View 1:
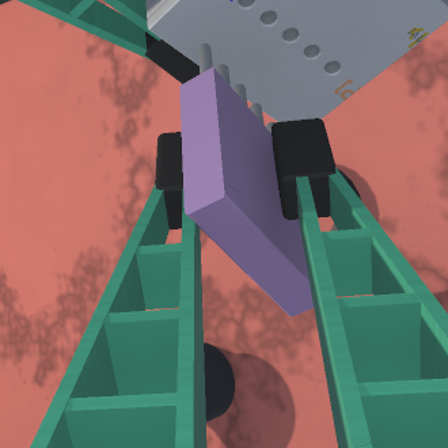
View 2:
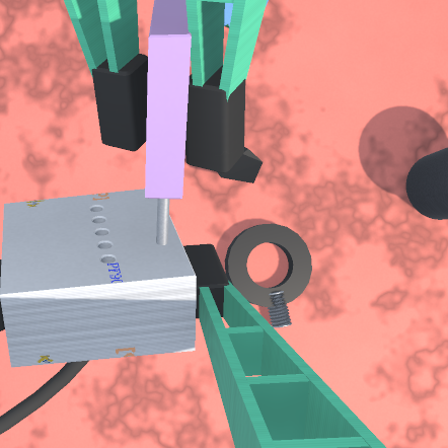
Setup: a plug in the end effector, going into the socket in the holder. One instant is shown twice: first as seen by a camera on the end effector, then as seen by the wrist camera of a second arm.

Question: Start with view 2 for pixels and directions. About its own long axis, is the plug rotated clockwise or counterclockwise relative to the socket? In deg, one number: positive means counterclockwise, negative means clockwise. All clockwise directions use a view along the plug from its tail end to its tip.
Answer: -12

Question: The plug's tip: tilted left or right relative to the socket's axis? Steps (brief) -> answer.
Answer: Tip at x=163, y=214
30 mm back along its center line: x=169, y=57
If it were straight, that would be at x=161, y=56
The difference has a component of 7.8 px right
At about 6.13 px/mm, that's 7.8 / 6.13 = 1.3 mm
Its tail end leans asin(1.3 / 30) = 2° that way, so its tip points left
Answer: Left

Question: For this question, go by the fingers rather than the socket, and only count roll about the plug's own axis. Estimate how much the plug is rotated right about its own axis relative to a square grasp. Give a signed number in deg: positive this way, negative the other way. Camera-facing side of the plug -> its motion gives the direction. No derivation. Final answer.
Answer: 28

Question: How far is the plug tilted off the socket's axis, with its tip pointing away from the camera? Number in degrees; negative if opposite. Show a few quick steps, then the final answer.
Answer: If it were straight, the plug would be seen about 62° from end-on
It's seen about 61° from end-on
Its tail end leans 62 - 61 = 1° toward the camera, so its tip points away from the camera
Answer: 1

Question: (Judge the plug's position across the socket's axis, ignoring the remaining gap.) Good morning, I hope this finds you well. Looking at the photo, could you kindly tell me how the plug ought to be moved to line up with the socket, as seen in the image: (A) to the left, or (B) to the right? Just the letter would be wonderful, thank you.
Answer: A
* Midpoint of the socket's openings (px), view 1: x=290, y=35
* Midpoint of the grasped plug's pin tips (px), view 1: x=239, y=88
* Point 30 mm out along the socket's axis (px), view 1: x=327, y=161
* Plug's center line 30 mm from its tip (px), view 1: x=255, y=222
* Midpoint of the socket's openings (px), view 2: x=101, y=231
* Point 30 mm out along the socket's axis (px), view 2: x=92, y=78
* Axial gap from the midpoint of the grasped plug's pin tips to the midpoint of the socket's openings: 2.4 mm
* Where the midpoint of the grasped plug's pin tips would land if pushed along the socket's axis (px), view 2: x=163, y=226
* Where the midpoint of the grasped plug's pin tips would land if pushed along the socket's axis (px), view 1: x=237, y=79

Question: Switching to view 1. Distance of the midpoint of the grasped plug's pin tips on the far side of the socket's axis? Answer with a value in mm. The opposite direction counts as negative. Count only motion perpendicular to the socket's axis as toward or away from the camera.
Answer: 6.1

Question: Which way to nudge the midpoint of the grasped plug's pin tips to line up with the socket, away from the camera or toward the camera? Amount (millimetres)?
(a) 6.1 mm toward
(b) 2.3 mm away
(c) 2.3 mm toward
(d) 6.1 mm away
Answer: a
